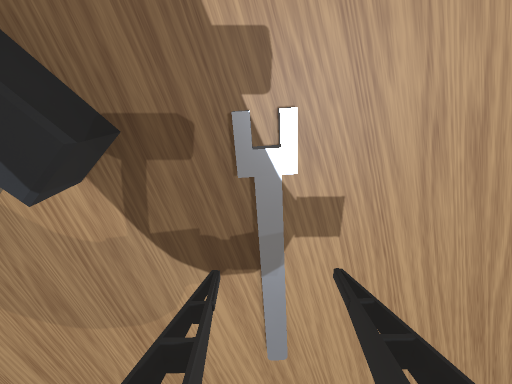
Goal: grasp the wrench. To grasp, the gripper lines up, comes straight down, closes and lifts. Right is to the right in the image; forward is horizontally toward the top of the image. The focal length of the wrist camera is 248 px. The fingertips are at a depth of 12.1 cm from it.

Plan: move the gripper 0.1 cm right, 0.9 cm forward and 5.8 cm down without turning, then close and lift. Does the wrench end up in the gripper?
Yes

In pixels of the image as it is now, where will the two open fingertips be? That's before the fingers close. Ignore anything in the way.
[231, 208] and [310, 207]

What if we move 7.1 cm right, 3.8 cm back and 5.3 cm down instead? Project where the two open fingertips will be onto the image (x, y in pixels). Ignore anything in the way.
[327, 268] and [401, 266]

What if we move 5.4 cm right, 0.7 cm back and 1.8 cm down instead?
[320, 263] and [417, 261]
